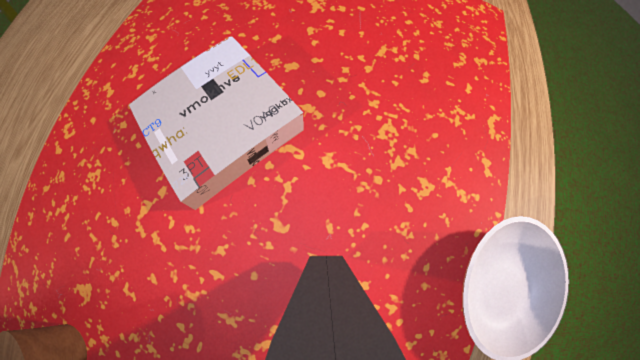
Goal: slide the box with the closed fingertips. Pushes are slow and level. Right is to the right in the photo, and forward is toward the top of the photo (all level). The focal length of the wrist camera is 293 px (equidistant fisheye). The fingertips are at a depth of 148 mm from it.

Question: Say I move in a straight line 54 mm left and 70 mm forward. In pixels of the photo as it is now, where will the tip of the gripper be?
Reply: (232, 137)

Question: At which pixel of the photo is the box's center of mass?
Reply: (211, 115)

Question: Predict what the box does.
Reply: It slides along with almost no turn.

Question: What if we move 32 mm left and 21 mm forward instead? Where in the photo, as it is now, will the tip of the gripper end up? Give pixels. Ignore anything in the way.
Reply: (265, 221)

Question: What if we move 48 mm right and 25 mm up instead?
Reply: (432, 257)

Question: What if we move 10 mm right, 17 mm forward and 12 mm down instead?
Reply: (340, 232)
